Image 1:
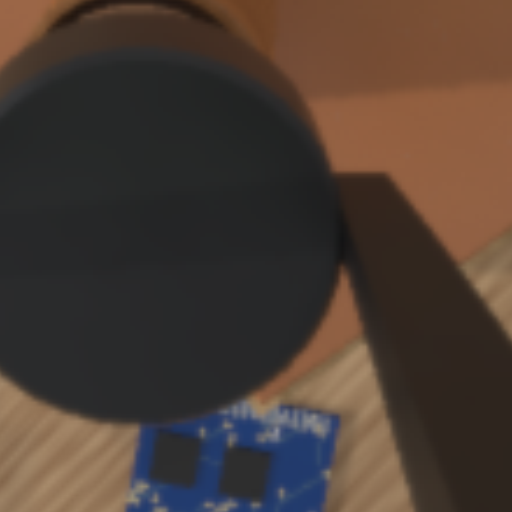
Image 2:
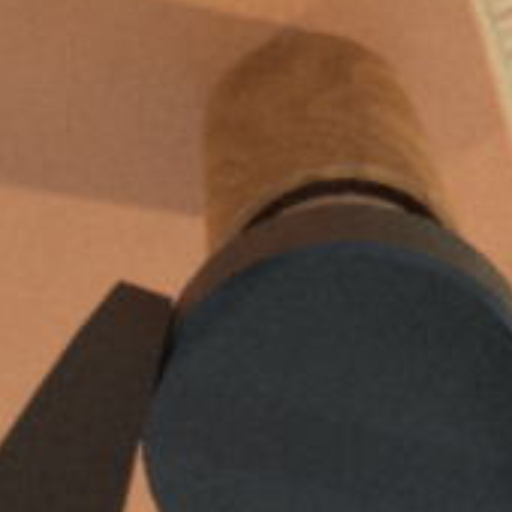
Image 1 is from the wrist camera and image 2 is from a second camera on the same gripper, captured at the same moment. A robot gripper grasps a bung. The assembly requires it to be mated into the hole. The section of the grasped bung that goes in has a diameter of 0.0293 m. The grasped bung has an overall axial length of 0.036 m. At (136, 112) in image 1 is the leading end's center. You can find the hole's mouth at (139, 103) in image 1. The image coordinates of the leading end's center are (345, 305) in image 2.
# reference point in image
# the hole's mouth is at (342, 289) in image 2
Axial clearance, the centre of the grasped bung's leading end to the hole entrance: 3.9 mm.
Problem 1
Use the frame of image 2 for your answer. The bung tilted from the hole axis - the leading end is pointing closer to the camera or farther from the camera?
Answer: Farther

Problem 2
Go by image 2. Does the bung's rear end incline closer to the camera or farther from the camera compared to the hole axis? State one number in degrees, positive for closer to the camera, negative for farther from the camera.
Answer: +7

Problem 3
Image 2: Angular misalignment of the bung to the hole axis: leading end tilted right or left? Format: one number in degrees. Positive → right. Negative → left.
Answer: +4

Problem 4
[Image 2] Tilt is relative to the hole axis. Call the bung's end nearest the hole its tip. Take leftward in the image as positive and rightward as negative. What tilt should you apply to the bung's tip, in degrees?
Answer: 4°
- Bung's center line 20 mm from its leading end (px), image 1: (138, 179)
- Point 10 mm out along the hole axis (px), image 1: (130, 128)
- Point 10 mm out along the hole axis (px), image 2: (350, 329)
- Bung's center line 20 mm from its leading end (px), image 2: (347, 374)
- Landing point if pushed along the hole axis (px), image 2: (341, 289)
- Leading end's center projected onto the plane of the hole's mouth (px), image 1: (139, 103)

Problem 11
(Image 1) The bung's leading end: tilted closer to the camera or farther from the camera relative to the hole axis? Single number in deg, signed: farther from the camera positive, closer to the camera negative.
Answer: -2

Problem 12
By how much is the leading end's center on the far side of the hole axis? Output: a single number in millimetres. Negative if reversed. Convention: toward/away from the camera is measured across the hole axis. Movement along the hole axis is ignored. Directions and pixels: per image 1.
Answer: 0

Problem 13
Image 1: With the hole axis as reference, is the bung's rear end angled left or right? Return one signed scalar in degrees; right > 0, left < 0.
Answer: +8

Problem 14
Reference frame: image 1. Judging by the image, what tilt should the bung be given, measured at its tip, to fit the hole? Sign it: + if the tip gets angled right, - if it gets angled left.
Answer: 8°
